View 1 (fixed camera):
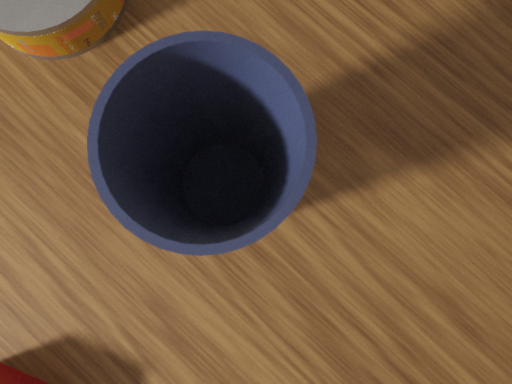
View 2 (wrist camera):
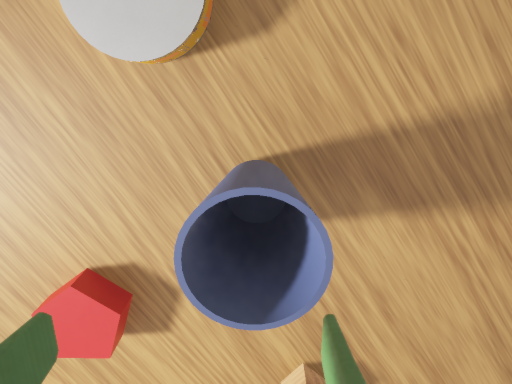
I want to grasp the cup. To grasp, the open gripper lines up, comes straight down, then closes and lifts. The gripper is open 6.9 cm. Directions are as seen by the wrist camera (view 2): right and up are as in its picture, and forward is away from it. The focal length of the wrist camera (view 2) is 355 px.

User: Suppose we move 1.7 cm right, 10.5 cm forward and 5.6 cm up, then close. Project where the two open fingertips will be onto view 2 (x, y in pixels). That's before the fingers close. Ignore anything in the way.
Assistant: [192, 156] and [317, 156]

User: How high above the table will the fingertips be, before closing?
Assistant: 6.4 cm

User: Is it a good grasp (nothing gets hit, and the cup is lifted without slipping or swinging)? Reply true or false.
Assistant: false
